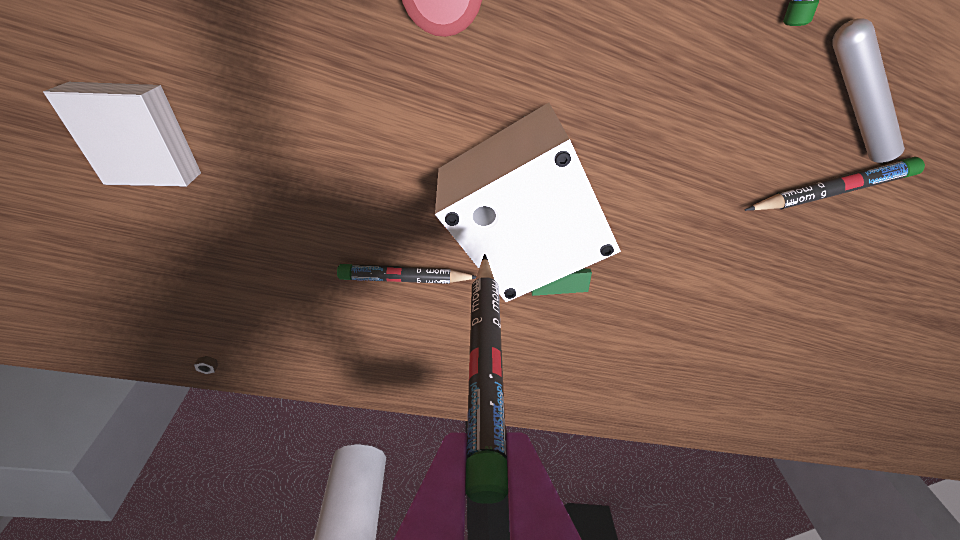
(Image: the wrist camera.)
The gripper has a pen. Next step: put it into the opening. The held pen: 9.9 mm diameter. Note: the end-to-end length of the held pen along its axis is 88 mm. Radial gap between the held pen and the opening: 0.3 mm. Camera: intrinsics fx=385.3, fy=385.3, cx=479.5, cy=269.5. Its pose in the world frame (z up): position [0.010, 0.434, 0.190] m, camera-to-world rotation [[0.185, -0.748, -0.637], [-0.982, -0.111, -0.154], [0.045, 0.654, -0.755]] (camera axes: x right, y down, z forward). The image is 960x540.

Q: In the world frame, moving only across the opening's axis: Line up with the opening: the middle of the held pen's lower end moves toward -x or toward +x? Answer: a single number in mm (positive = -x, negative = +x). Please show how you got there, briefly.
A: Move to the right ≈ 1.2 mm, along [0.26, -0.96, 0.00]
Move away from the viewer ≈ -1.4 mm, along [-0.96, -0.26, 0.00]
x: 1.2 × 0.26 + -1.4 × -0.96 = 1.7 mm
Answer: -1.7
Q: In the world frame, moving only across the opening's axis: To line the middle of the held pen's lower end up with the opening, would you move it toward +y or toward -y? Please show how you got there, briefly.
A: Move to the right ≈ 1.2 mm, along [0.26, -0.96, 0.00]
Move away from the viewer ≈ -1.4 mm, along [-0.96, -0.26, 0.00]
y: 1.2 × -0.96 + -1.4 × -0.26 = -0.8 mm
Answer: -y
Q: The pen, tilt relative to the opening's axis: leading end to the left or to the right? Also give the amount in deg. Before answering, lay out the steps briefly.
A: Leading end at (484, 254)
50 mm back along its center line: (485, 358)
If it were straight, that would be at (493, 358)
The difference has a component of 8.1 px to the left
At about 3.31 px/mm, that's 8.1 / 3.31 = 2.4 mm
Its tail end leans asin(2.4 / 50) = 3° that way, so its leading end points to the right
Answer: Right, 3°
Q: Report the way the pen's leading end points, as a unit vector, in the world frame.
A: [0.01, -0.05, -1.00]
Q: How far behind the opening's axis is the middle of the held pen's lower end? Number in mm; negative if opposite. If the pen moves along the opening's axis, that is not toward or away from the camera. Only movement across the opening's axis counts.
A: 1.4
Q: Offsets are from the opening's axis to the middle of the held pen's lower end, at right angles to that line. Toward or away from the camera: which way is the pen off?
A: Away from the camera
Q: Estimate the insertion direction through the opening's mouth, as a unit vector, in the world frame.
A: [0.00, 0.00, -1.00]
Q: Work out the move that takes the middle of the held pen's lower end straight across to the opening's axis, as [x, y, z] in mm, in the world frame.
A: [1.7, -0.8, 0.0]
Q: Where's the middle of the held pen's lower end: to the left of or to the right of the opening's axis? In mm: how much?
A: Left, 1.2 mm
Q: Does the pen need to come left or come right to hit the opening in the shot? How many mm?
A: Right, 1.2 mm
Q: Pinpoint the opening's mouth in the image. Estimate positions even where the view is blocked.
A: (484, 217)
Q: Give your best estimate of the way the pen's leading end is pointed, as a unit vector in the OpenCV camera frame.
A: [0.00, -0.66, 0.75]
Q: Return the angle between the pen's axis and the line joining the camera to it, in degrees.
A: 39°
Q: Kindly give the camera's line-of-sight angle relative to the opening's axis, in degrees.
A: 33°
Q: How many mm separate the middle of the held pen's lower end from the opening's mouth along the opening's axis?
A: 24.6 mm
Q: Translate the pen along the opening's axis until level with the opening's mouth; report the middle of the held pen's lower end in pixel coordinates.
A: (481, 220)
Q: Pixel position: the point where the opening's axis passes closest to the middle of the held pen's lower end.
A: (487, 251)
